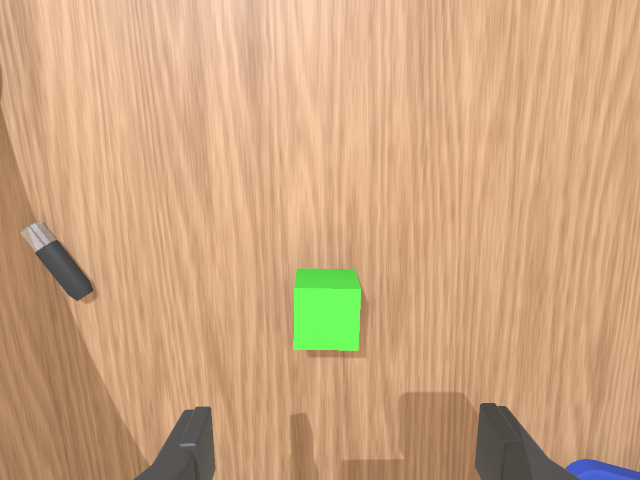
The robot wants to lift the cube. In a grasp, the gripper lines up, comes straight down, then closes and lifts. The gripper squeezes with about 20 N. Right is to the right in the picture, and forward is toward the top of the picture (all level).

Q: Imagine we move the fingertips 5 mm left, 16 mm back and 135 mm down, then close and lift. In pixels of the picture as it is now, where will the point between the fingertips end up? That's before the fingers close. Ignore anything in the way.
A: (324, 321)

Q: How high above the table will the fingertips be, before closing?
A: 8 mm

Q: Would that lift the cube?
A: Yes.

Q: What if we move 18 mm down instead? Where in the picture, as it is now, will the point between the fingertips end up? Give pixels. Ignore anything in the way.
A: (342, 406)

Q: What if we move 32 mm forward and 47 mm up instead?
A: (360, 450)
